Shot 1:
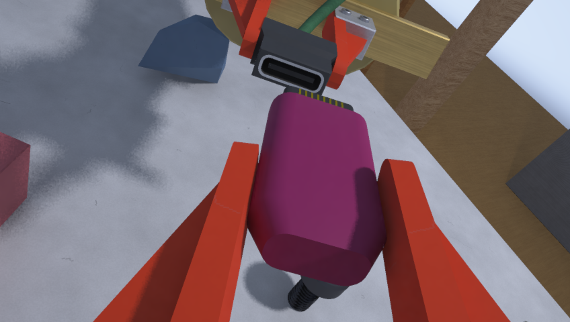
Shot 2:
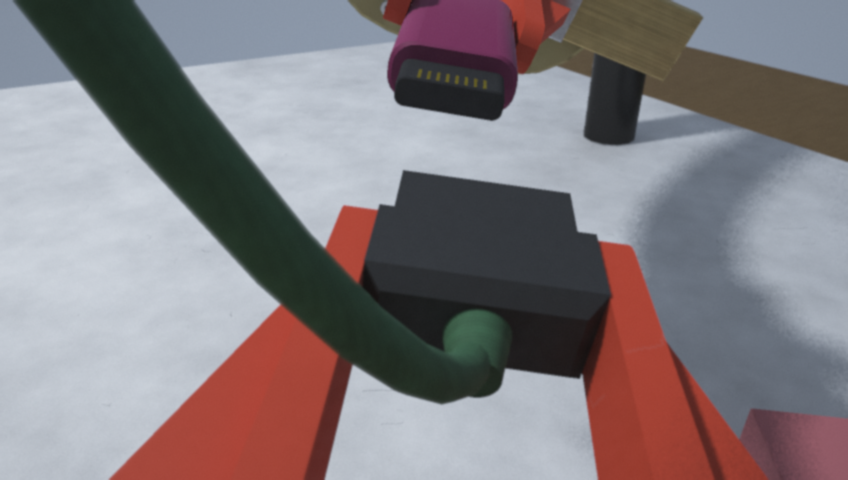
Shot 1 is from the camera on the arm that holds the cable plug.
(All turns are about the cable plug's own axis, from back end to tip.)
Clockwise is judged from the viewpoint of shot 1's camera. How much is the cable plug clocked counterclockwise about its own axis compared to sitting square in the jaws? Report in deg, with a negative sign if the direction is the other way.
-12
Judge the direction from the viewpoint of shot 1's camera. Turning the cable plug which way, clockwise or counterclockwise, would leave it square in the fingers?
Counterclockwise
